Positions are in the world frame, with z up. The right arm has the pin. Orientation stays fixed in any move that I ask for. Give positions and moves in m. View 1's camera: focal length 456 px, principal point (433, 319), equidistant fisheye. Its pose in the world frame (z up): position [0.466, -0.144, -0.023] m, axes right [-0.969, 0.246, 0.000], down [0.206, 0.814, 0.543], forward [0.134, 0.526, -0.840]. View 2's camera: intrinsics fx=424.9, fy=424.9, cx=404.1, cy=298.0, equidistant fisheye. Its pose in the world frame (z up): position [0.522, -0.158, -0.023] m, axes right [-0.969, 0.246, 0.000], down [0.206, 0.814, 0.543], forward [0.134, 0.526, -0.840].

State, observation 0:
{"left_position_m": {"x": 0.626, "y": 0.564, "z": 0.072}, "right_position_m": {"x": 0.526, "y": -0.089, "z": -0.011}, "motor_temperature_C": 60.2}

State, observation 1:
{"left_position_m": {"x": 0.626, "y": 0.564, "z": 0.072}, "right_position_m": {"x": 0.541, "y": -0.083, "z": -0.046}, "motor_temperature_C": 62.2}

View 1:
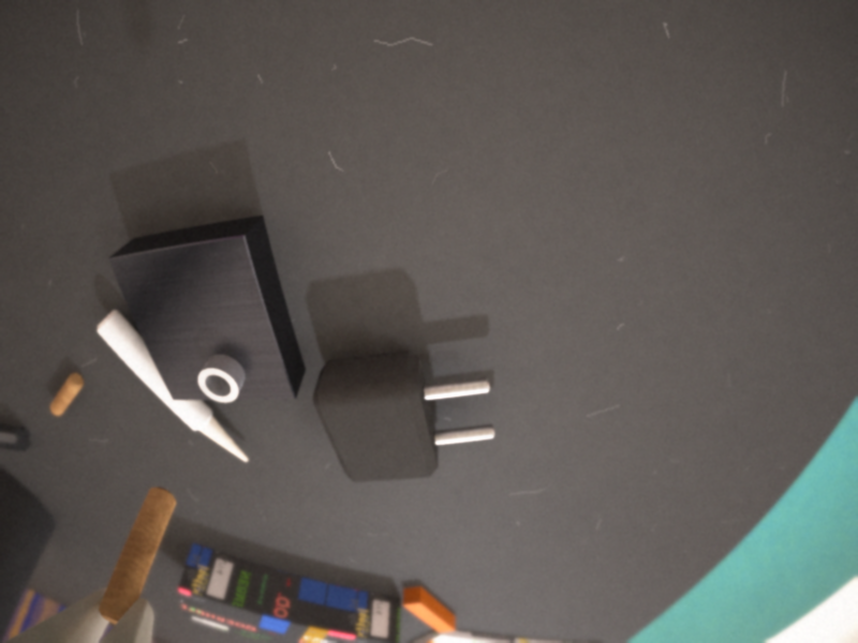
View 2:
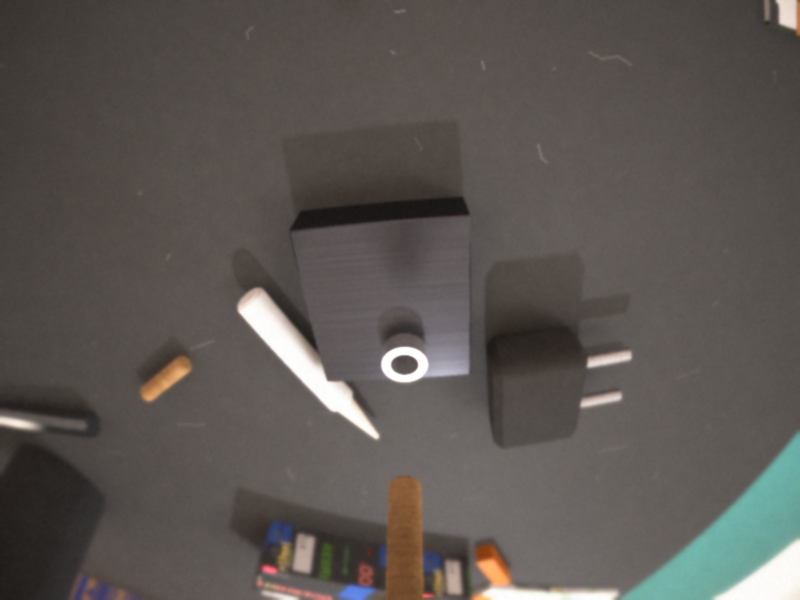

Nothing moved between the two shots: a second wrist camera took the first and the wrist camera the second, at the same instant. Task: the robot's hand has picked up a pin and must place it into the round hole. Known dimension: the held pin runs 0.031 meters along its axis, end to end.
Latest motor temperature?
62.2 C
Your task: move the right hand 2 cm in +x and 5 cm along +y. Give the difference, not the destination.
{"x": 0.020, "y": 0.050, "z": 0.000}
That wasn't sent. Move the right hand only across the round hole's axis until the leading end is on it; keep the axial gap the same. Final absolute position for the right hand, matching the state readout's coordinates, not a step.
{"x": 0.541, "y": -0.083, "z": -0.046}
